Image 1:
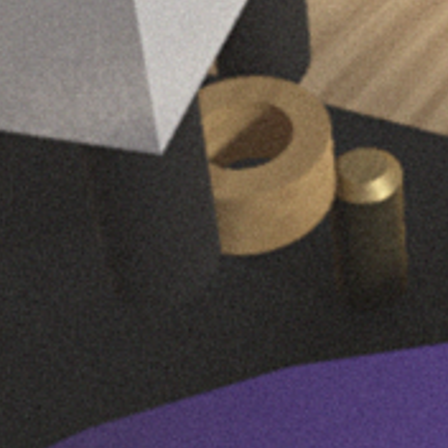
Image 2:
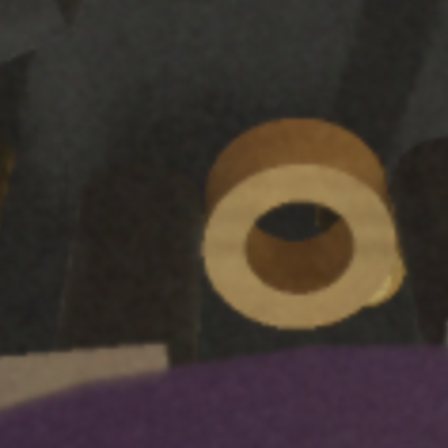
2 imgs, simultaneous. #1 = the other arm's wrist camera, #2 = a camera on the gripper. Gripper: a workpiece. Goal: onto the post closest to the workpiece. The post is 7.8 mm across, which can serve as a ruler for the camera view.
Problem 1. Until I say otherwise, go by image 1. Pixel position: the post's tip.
(363, 165)
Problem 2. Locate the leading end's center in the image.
(251, 191)
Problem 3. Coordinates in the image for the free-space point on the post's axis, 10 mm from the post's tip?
(358, 92)
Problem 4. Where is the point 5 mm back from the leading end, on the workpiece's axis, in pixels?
(246, 155)
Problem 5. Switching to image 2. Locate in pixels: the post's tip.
(364, 281)
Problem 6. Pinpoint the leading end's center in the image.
(295, 196)
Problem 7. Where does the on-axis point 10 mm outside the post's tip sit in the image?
(374, 352)
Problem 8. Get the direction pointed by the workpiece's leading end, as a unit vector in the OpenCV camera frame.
[-0.03, -0.35, 0.94]
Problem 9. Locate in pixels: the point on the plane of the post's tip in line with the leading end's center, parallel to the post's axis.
(295, 195)
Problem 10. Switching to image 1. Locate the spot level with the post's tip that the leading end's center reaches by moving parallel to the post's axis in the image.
(251, 192)
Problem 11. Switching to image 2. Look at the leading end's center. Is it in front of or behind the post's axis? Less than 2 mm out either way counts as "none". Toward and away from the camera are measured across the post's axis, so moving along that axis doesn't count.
In front
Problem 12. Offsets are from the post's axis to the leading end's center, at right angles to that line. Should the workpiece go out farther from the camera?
Yes
